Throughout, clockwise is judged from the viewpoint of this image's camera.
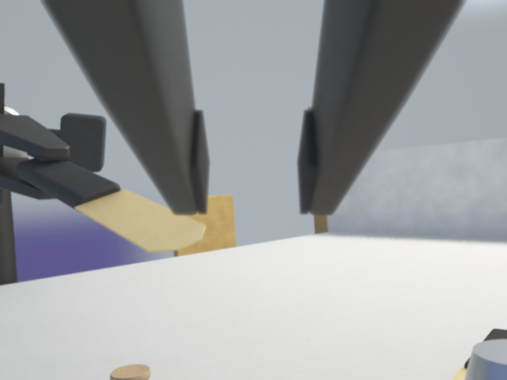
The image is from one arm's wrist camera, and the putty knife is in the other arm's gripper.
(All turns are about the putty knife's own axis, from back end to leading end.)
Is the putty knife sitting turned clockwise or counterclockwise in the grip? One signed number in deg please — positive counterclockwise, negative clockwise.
16
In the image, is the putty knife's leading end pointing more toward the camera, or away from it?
Toward
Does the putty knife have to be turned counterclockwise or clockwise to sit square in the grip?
Clockwise
